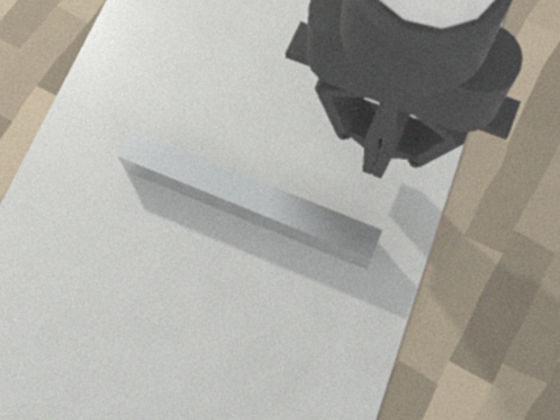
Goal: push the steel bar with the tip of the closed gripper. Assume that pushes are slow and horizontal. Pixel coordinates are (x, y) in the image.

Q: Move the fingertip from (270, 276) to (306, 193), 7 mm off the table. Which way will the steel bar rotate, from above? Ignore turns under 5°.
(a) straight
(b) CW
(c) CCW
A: c
